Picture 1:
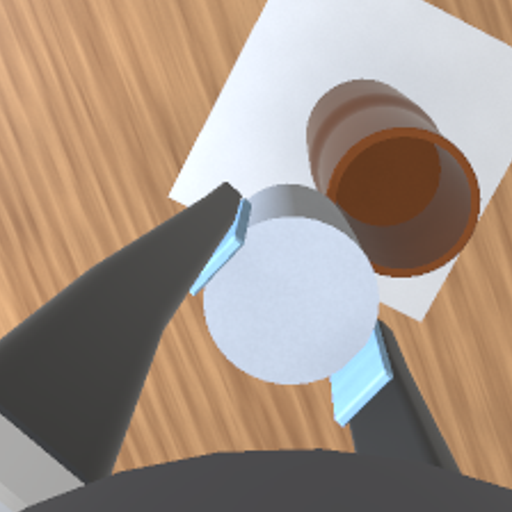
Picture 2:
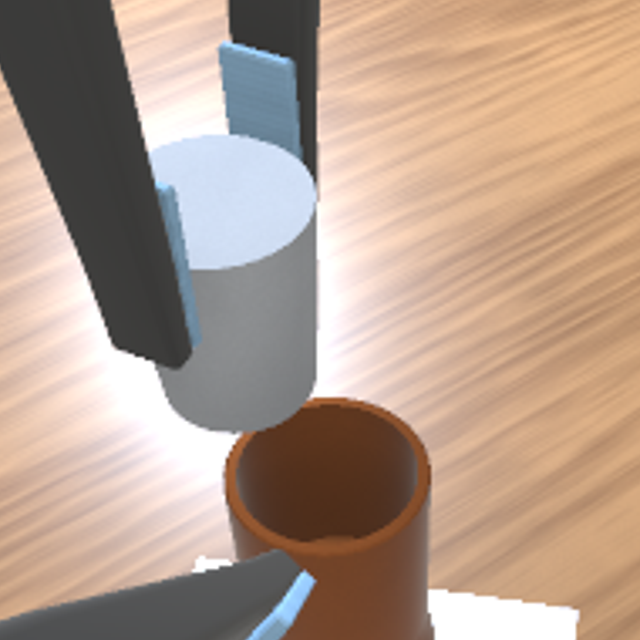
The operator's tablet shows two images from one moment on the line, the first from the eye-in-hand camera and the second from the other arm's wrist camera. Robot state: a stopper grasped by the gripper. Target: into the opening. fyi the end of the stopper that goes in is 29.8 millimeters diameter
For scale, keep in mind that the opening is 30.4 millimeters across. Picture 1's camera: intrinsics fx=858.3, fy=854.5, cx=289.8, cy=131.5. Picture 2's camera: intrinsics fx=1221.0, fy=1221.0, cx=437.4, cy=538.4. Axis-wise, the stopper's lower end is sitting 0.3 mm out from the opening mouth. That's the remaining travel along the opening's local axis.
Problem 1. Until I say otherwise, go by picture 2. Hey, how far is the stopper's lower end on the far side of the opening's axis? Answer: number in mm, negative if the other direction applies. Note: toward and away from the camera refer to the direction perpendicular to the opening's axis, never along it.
23.8
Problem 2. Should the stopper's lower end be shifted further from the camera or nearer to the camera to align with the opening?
nearer
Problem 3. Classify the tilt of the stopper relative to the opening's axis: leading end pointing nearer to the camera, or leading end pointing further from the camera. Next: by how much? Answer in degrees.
further, 1°
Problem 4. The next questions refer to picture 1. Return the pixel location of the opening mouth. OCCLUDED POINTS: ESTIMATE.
[403, 203]
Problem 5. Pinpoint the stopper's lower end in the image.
[288, 242]
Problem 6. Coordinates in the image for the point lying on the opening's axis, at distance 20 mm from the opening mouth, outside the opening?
[416, 226]
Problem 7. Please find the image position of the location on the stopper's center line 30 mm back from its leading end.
[290, 286]
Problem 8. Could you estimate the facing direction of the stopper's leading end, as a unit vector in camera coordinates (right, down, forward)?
[-0.02, -0.15, 0.99]
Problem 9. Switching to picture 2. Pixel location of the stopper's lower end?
[239, 375]
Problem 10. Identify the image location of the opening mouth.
[327, 471]
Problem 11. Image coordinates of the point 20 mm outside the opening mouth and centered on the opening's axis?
[321, 387]
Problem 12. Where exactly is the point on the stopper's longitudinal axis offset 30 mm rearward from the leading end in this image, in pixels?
[218, 242]
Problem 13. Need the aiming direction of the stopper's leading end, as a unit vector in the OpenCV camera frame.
[-0.02, 0.59, 0.81]
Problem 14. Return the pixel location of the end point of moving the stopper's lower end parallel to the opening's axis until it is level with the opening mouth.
[240, 377]
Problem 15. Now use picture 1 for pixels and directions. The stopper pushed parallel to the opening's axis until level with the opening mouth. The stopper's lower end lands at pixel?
[288, 242]
